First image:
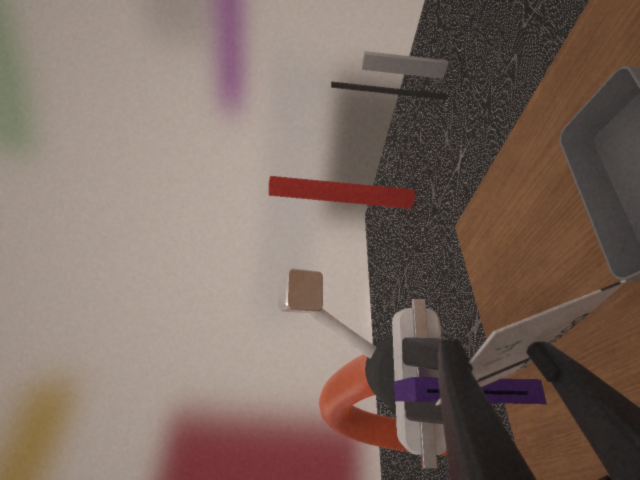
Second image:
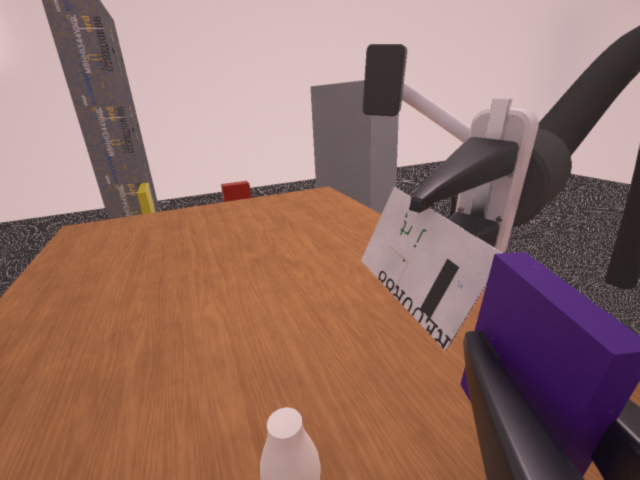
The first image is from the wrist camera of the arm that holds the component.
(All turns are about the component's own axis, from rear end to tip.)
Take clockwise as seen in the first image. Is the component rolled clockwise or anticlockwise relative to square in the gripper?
Anticlockwise
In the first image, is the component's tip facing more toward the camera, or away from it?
Away
